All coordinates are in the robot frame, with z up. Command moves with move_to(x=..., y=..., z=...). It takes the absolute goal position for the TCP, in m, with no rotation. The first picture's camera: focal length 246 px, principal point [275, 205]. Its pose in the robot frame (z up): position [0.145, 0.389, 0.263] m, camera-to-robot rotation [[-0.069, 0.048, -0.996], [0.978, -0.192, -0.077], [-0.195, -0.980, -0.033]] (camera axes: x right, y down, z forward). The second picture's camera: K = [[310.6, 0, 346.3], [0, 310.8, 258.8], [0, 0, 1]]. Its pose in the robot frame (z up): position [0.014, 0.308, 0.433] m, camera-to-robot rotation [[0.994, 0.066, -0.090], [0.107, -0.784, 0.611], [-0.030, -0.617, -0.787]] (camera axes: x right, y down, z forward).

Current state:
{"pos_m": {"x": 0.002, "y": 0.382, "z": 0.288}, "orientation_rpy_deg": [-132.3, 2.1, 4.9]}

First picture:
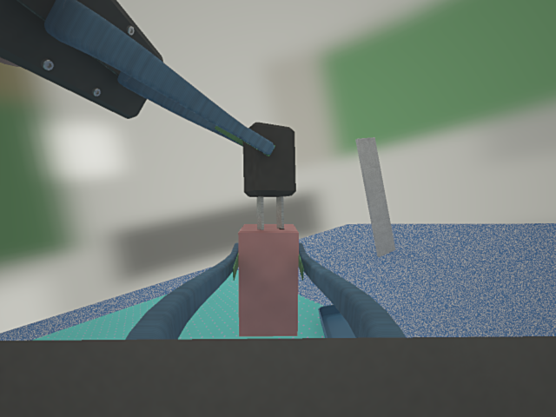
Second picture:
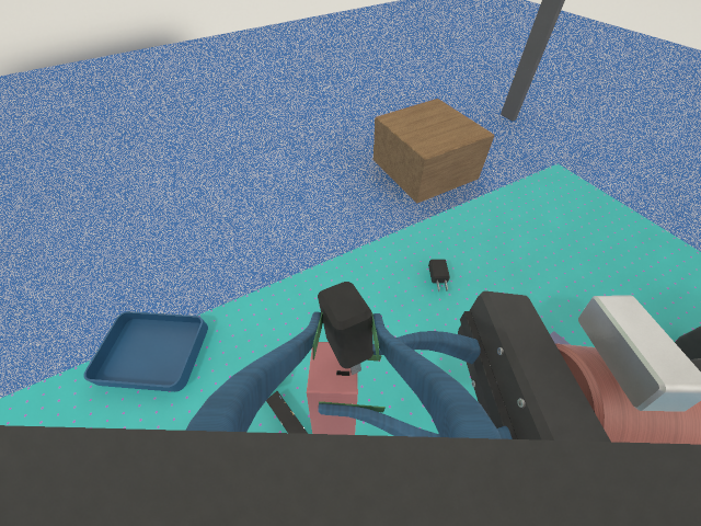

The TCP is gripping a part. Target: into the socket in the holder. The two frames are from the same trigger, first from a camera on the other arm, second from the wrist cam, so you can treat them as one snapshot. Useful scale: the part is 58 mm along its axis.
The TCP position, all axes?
{"x": 0.002, "y": 0.382, "z": 0.288}
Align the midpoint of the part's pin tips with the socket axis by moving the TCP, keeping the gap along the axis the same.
move_to(x=-0.003, y=0.382, z=0.288)
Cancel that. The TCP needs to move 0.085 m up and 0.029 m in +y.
move_to(x=0.002, y=0.411, z=0.373)
